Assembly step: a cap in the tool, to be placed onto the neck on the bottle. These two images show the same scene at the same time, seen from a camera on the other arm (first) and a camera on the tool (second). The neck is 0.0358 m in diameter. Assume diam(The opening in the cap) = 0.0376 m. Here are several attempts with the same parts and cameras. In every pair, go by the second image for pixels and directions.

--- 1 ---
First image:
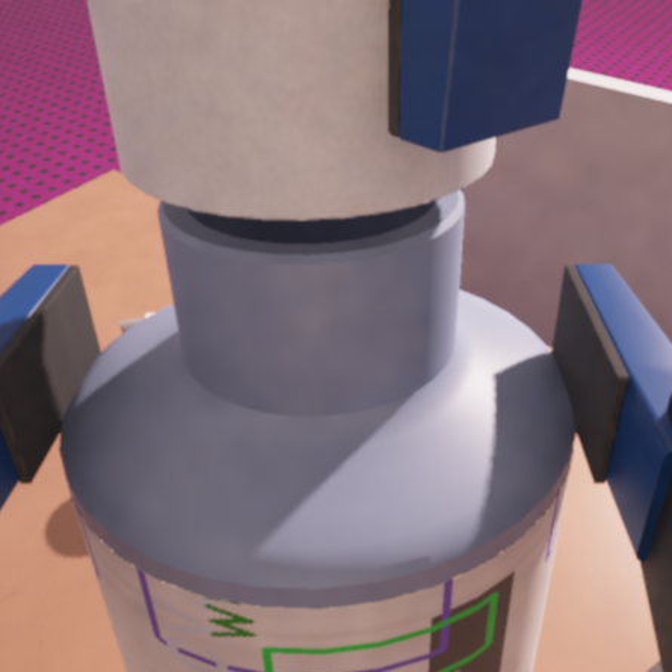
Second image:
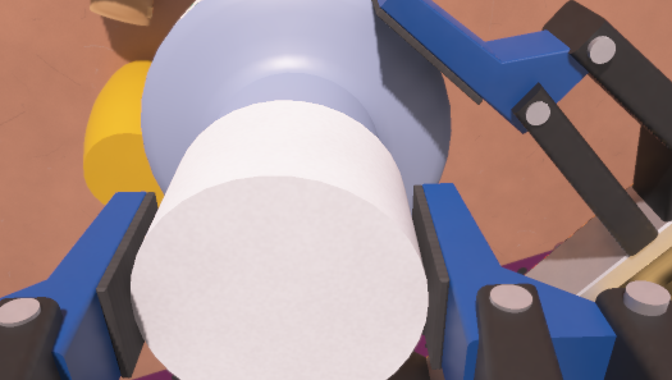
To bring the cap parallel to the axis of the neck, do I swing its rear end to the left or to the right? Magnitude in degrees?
0°
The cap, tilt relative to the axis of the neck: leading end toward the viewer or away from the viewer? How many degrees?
0°
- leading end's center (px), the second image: (290, 213)

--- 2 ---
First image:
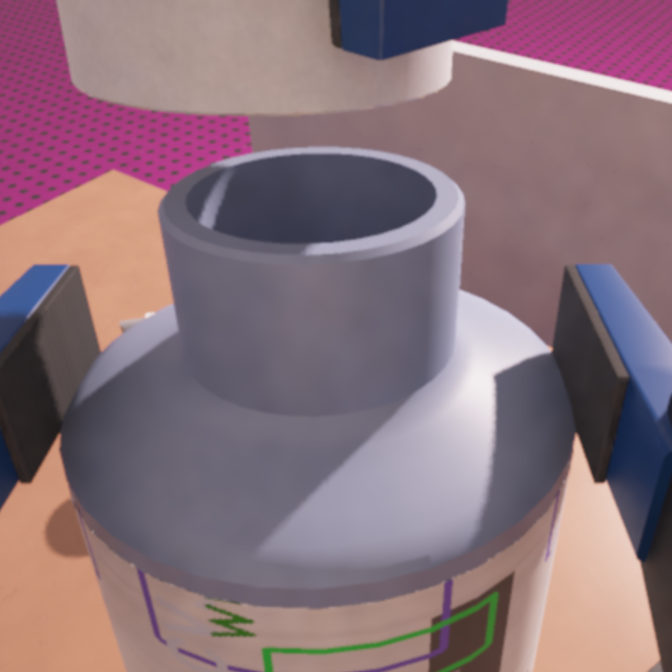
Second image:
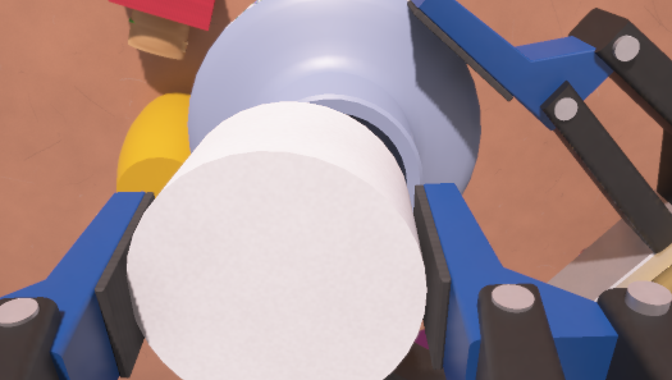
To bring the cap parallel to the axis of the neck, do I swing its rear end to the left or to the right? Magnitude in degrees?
1° right
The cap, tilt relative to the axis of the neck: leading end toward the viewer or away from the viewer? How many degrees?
2° away
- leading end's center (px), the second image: (294, 217)

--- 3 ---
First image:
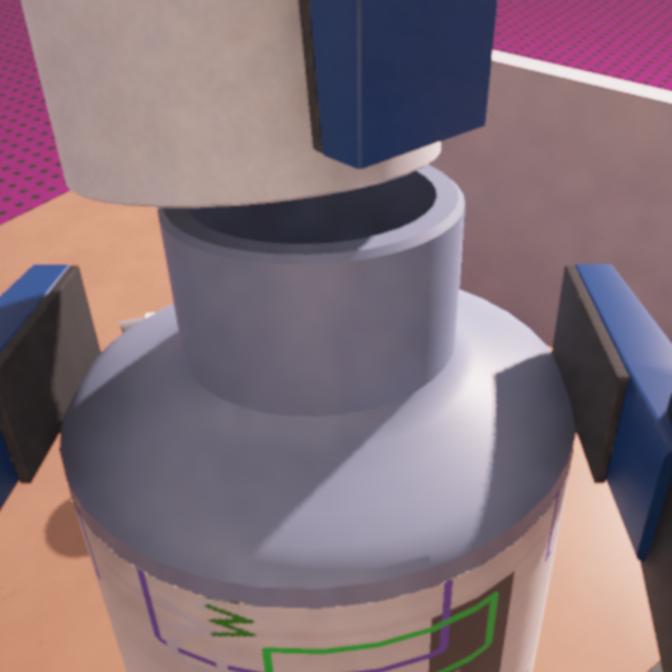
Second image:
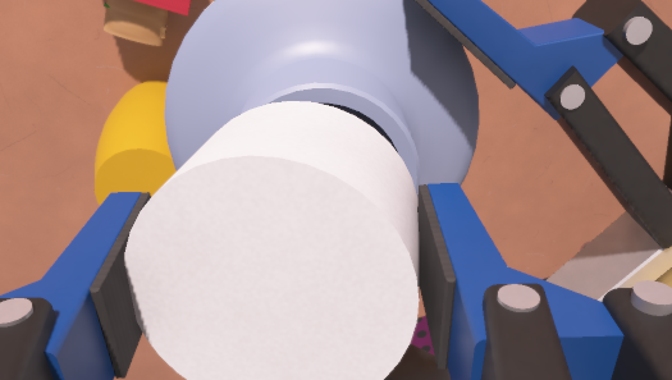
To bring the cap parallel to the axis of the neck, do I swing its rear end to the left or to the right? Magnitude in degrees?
8° right
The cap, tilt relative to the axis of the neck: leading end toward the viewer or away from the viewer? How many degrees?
1° away
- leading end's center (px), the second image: (302, 216)

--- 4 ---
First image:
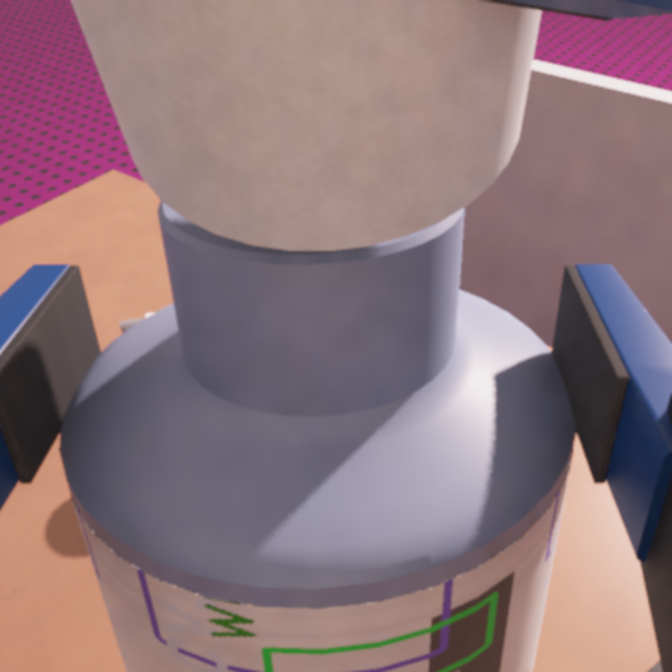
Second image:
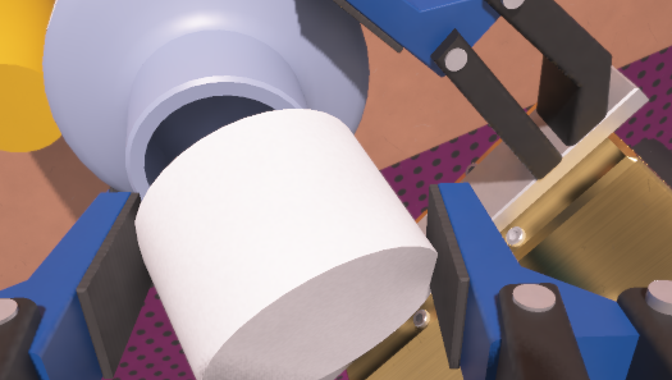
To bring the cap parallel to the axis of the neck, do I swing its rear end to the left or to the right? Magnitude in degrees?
17° left
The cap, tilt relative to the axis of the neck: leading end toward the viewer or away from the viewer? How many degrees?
17° toward
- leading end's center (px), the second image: (252, 200)
